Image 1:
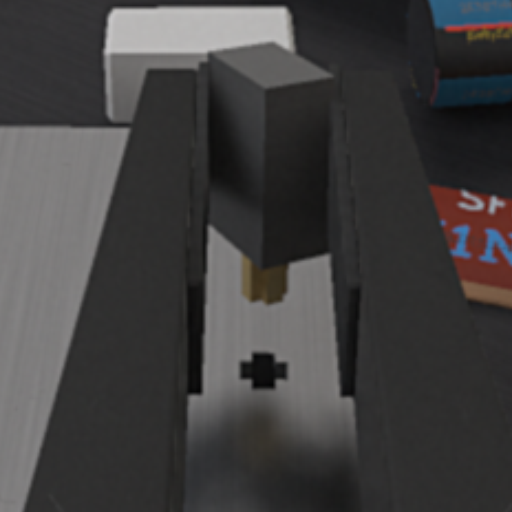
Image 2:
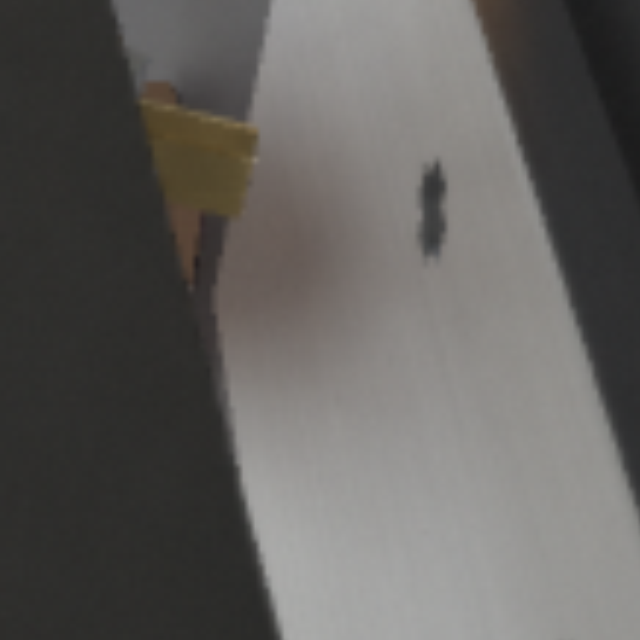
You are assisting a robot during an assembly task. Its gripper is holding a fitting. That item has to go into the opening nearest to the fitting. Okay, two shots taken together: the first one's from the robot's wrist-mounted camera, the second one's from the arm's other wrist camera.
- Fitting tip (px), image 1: (264, 294)
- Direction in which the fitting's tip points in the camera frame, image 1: [-0.01, 0.98, 0.22]
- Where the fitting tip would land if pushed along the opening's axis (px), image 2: (425, 188)
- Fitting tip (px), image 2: (250, 173)

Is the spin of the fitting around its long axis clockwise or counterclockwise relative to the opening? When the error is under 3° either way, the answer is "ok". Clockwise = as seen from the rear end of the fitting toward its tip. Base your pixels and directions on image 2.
Counterclockwise
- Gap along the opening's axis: 10.8 mm

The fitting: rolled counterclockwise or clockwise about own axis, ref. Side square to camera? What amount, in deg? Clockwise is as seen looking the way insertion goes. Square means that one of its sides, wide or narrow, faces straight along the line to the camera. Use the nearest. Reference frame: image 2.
Unclear from this view: probably between 23° clockwise and 8° counterclockwise. A closer look or another angle would help.
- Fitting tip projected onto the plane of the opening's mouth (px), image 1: (263, 357)

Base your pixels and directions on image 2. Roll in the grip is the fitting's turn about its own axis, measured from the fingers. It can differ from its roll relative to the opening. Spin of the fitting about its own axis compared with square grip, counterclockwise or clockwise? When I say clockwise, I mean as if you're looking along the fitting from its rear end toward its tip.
Counterclockwise

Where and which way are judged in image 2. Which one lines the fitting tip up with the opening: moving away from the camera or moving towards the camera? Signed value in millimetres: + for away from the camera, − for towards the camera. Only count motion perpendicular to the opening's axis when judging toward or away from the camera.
-1.7
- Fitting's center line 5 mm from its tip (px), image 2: (170, 153)

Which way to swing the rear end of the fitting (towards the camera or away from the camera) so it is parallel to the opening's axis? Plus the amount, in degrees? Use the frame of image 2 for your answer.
Towards, 11°

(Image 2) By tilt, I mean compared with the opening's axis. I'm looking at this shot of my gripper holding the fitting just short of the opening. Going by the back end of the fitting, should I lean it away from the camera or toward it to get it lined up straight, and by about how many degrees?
Toward the camera, 11°

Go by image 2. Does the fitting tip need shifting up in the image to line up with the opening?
No
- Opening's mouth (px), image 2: (432, 211)
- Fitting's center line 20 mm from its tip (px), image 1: (267, 146)
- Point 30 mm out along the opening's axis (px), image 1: (266, 185)
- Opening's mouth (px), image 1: (263, 370)

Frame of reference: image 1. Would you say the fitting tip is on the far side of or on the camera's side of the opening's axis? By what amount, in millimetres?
Far side, 2.2 mm

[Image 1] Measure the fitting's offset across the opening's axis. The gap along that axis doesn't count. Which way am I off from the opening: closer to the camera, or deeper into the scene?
Deeper into the scene.
